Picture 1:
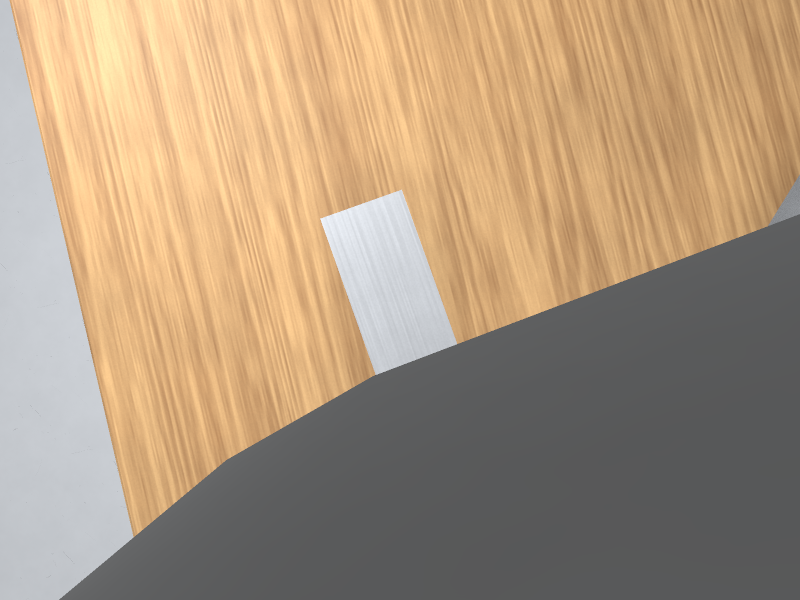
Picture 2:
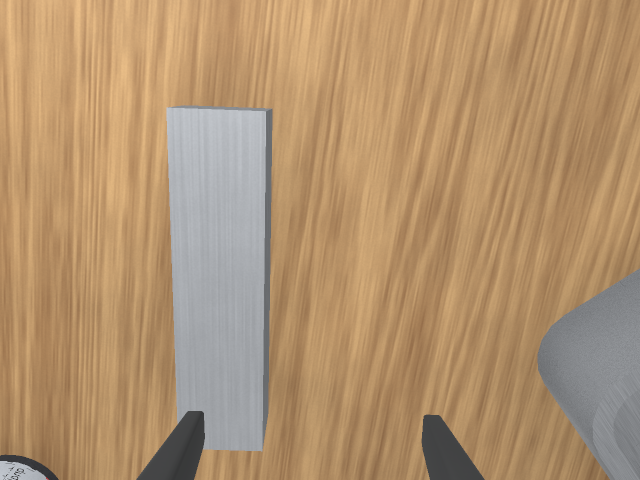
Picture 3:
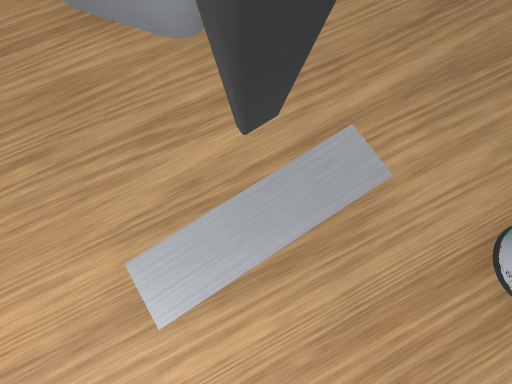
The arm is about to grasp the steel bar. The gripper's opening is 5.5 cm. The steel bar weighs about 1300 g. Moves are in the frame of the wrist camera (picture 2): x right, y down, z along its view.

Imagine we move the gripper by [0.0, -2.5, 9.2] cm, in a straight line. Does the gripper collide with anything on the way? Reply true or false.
true

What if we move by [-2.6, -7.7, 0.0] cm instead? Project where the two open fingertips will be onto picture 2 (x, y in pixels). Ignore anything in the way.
[100, 118] and [318, 122]
